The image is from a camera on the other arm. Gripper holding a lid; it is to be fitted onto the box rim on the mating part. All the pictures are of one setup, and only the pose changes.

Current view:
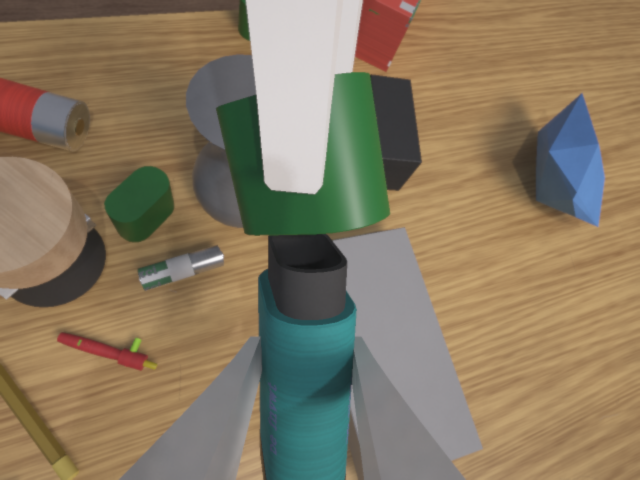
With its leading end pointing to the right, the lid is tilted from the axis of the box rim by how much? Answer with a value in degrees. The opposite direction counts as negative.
12
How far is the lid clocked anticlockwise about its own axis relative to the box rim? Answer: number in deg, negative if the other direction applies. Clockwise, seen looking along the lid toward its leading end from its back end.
42
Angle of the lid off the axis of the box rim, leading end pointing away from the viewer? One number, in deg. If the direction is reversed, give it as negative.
-6

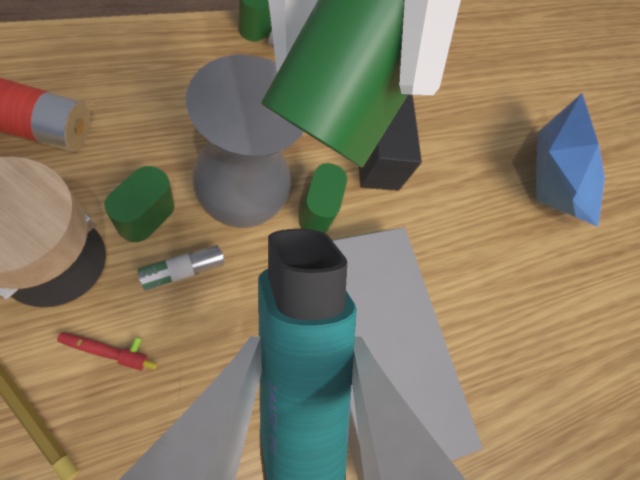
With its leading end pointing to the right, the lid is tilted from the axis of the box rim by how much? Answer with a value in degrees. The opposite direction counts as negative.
-30
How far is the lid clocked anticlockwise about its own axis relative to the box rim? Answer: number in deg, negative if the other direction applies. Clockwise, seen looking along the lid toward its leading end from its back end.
-35
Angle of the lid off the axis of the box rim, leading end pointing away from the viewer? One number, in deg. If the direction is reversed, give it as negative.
-6

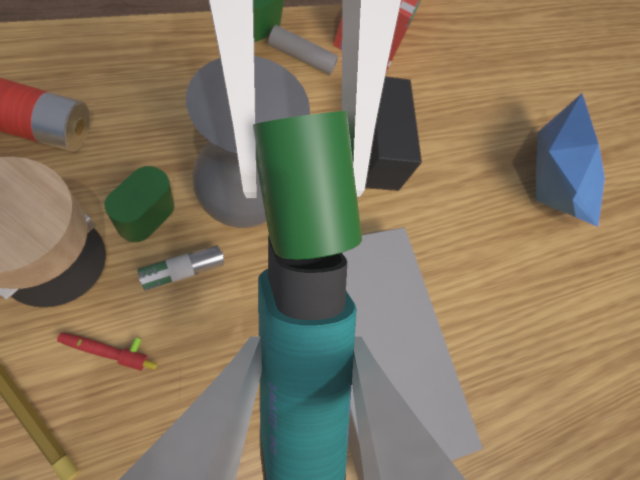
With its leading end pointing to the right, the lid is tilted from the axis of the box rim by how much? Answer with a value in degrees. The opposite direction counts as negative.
10
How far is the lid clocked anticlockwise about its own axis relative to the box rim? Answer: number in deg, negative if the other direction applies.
-2
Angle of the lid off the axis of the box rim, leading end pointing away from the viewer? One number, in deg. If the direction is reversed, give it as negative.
-5

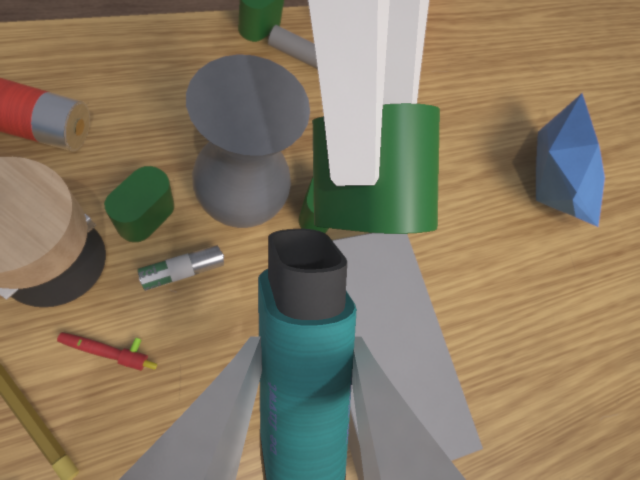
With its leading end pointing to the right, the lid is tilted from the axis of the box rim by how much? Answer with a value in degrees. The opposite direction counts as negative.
3
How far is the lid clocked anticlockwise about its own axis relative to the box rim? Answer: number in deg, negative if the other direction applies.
25
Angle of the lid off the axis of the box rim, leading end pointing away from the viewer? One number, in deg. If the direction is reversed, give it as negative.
-11

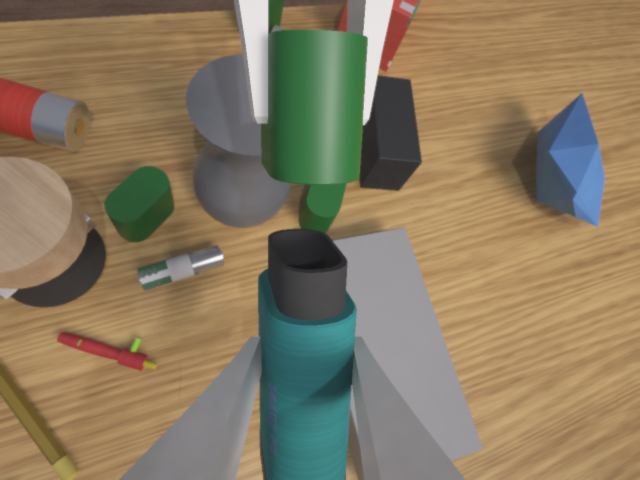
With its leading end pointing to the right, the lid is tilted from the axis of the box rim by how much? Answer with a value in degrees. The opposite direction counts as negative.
0
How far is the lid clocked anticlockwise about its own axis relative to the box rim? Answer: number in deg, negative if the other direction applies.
0
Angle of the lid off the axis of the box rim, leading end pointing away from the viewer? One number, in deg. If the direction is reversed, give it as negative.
0

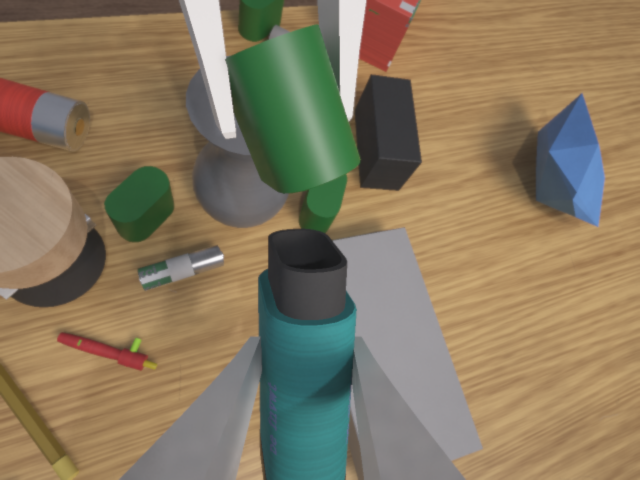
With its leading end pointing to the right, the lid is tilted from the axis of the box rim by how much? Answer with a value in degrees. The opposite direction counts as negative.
21
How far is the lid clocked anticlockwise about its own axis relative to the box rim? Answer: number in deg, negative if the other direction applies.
6
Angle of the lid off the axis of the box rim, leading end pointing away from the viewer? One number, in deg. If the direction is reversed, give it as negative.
4

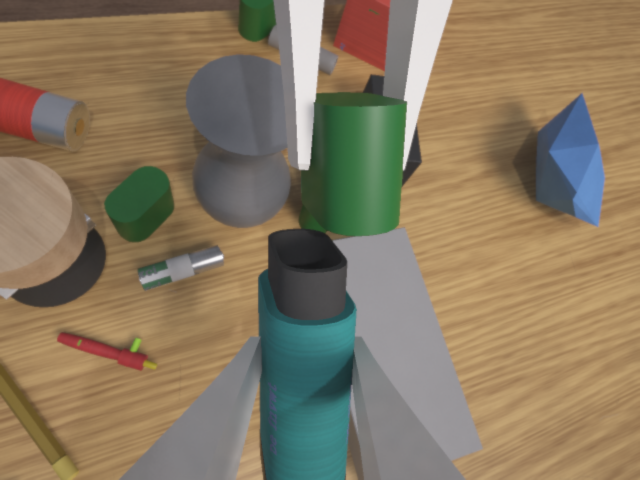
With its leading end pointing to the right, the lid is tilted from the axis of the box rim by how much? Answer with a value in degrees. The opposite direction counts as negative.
2
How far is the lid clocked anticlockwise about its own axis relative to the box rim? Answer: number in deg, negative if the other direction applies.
3
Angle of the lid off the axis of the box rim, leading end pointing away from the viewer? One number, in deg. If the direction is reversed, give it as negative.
5
